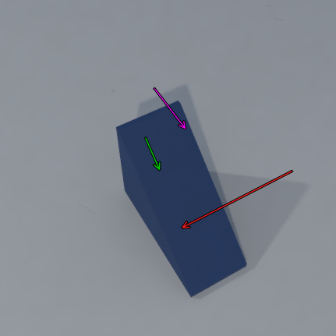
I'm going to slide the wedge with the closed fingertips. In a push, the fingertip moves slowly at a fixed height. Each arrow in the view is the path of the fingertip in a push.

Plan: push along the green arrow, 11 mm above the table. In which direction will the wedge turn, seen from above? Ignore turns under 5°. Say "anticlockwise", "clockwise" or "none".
none
